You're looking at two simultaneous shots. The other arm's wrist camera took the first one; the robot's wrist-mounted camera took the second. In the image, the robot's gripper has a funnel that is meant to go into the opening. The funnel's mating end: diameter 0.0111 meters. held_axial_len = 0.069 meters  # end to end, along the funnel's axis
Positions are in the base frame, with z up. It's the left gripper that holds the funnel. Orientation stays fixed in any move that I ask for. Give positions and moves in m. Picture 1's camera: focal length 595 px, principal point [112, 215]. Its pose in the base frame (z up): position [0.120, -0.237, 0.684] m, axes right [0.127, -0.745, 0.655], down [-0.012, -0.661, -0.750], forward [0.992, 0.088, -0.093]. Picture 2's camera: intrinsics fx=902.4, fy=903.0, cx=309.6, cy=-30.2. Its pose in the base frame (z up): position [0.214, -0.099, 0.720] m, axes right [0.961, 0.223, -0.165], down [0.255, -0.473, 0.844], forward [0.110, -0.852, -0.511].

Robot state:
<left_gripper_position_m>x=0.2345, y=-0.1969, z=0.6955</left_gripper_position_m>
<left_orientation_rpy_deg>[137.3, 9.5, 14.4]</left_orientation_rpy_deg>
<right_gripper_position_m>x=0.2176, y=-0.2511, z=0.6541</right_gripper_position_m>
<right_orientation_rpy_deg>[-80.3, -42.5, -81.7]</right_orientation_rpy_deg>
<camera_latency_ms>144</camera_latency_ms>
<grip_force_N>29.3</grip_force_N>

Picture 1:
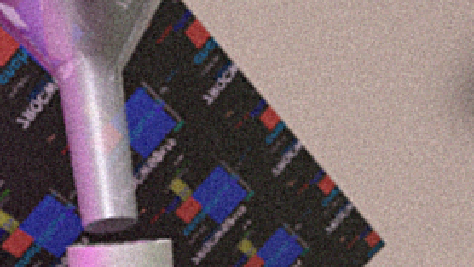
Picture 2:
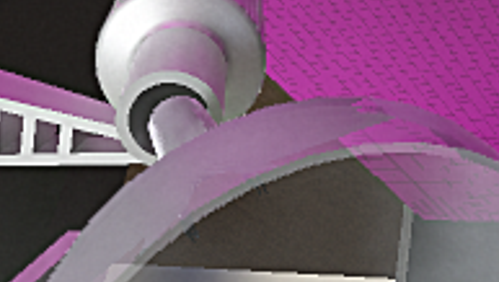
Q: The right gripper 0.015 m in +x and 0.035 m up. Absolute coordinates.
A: x=0.2326, y=-0.2511, z=0.6891
